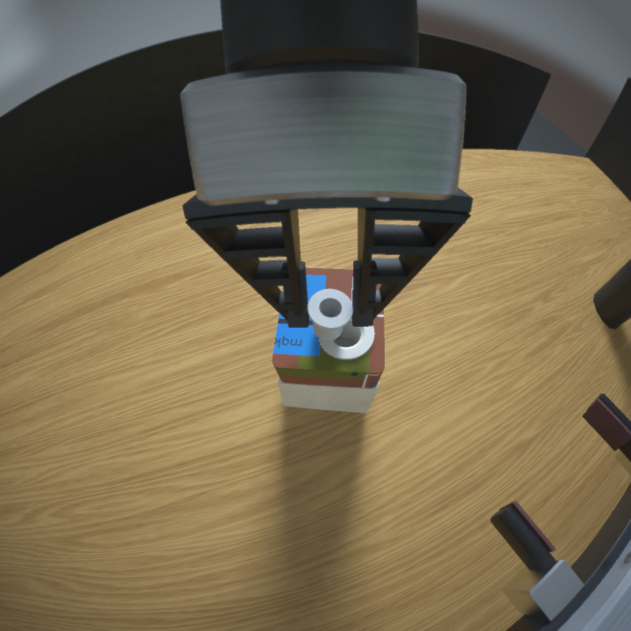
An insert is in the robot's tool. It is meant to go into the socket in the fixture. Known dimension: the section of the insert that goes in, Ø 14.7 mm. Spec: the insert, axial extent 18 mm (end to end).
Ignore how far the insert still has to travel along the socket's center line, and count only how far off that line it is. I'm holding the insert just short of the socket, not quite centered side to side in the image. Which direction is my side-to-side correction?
Rightward.
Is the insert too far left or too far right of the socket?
left
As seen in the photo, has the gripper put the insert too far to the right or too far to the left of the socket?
It has put it too far to the left.
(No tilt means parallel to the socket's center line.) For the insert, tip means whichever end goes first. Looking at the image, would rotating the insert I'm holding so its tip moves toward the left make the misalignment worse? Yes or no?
Yes
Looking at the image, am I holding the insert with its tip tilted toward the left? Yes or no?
Yes
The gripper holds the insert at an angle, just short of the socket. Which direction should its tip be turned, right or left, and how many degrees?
Right, 4 degrees
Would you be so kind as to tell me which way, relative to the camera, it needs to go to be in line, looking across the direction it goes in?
Toward the camera
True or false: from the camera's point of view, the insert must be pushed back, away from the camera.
False
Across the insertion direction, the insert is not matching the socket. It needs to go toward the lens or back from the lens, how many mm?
Toward the lens, 1.6 mm.
